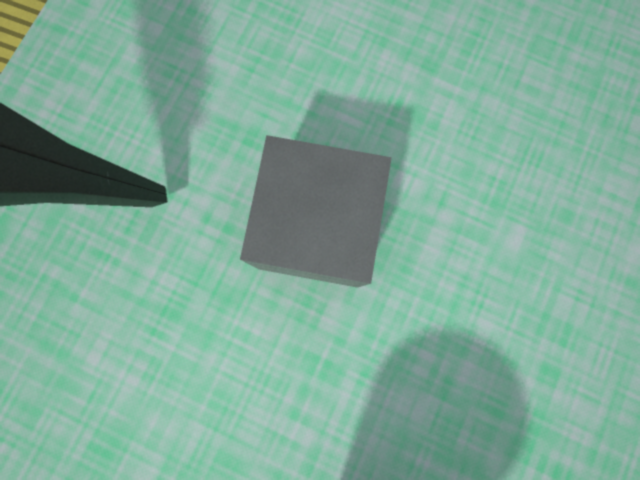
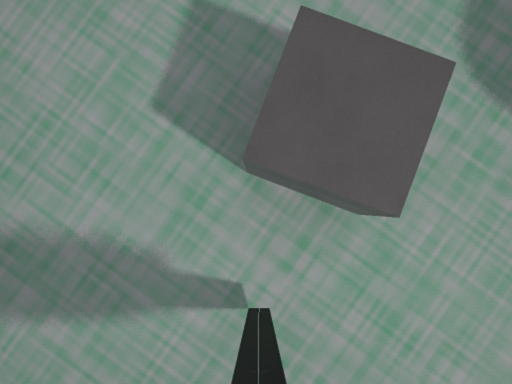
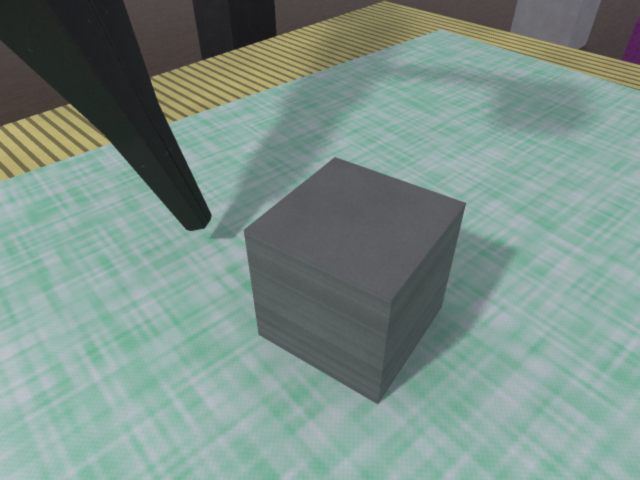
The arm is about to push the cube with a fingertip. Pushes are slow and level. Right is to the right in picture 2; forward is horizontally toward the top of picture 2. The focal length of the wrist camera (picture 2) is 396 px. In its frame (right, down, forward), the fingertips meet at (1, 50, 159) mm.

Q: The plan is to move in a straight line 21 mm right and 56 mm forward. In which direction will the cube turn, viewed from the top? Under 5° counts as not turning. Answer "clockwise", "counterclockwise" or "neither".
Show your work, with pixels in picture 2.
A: The push goes from (258, 316) to (309, 177).
In picture 2, it goes mostly up.
The center of mass is at (333, 127). Projected to the push's height, it's at (327, 133).
The push's line passes through the center of mass.
Pushing up, through the center of mass, slides it with almost no turn.
Answer: neither

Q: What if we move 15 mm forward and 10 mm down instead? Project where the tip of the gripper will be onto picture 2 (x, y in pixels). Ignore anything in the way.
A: (258, 273)
